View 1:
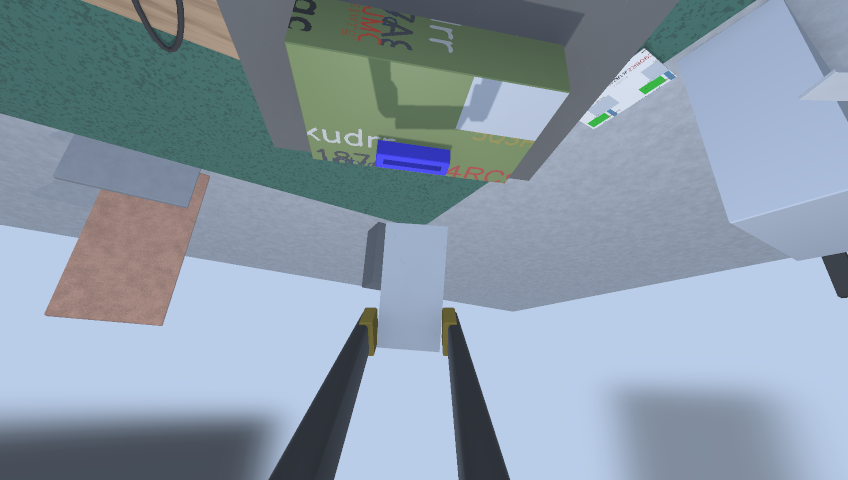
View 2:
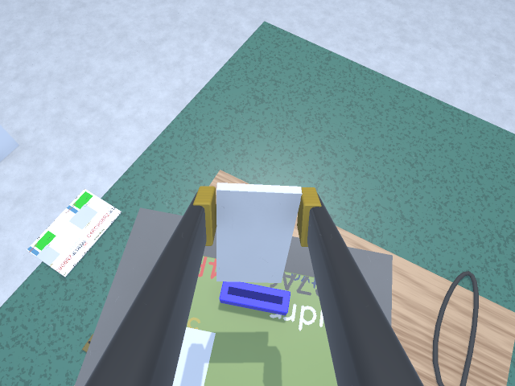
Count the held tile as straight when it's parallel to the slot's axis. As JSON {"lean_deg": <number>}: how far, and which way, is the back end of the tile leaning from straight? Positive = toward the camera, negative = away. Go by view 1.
{"lean_deg": -18}

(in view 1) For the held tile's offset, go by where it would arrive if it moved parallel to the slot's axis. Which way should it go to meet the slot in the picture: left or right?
Left

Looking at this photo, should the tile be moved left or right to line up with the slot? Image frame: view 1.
It should be moved left.
